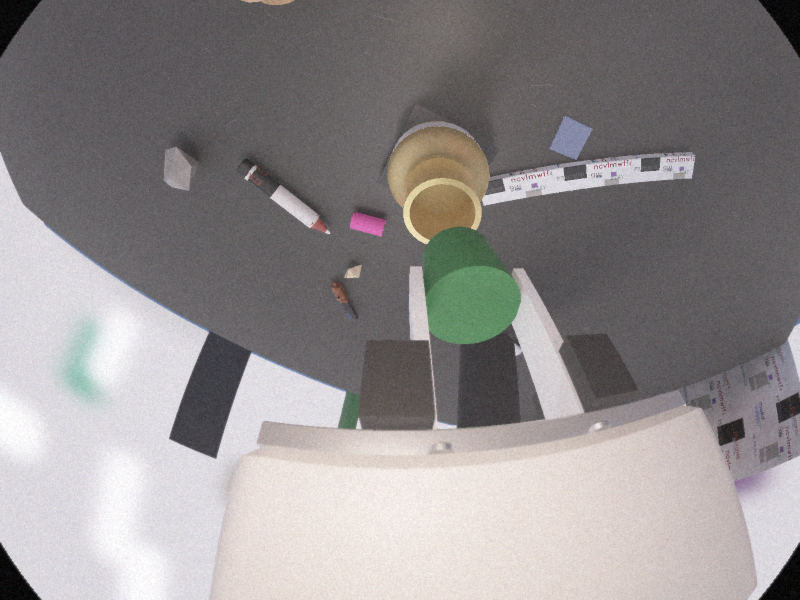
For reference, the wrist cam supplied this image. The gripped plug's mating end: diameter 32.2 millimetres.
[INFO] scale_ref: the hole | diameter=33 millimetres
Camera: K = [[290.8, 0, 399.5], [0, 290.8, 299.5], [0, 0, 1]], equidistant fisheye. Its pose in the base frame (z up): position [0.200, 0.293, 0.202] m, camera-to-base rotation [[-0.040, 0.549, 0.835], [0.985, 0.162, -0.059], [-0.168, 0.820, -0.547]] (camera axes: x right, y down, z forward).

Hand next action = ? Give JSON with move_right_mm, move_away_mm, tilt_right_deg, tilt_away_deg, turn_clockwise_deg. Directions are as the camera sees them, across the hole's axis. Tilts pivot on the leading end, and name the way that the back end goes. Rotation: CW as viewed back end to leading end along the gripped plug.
{"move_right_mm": -4.4, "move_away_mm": -5.4, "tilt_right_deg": -5, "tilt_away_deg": 5, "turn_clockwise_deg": 0}
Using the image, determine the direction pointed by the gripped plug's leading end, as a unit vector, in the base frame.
[0.30, -0.15, -0.94]
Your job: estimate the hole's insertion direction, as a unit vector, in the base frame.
[0.21, -0.08, -0.97]
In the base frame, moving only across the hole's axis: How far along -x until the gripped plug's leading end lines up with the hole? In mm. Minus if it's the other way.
4
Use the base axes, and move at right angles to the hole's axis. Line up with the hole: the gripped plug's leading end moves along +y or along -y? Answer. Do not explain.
-y
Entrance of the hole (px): [442, 214]
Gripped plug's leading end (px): [457, 258]
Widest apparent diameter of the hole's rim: 66 px
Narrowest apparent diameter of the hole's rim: 58 px
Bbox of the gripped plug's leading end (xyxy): [422, 226, 491, 286]
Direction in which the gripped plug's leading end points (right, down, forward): [0.00, -0.63, 0.78]
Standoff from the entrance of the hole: 31 mm
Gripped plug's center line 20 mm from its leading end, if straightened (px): [461, 290]
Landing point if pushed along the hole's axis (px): [452, 223]
